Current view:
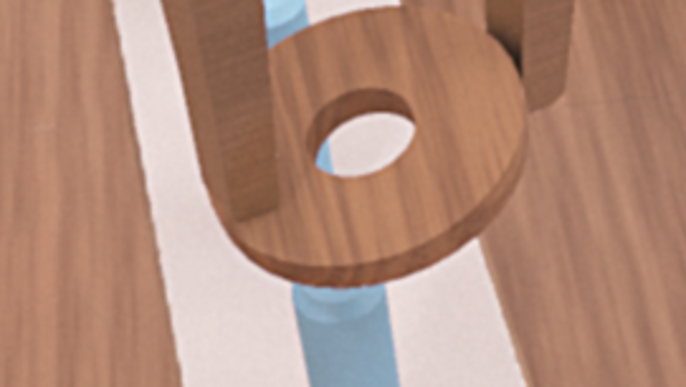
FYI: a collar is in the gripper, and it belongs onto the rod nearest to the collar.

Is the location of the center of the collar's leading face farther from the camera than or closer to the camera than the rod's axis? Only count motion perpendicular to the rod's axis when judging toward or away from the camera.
Closer
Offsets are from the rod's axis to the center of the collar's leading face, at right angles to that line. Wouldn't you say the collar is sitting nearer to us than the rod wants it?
Yes
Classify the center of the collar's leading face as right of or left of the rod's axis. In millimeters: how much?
Right, 7.1 mm
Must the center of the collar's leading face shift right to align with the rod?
No
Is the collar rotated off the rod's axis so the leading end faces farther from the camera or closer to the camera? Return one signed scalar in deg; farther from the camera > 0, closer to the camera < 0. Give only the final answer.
7
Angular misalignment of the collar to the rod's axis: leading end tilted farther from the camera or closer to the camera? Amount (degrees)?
Farther, 7 deg
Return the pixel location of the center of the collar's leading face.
(369, 157)
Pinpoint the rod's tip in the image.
(336, 278)
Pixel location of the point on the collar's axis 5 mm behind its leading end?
(360, 132)
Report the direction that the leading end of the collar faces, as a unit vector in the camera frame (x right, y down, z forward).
[0.26, 0.48, 0.84]
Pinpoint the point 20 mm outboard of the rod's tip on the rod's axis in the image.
(317, 171)
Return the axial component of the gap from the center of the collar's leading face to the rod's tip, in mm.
26.5 mm
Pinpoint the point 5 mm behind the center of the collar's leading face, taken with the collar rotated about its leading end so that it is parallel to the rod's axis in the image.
(365, 127)
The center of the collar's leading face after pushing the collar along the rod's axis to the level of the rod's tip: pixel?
(391, 302)
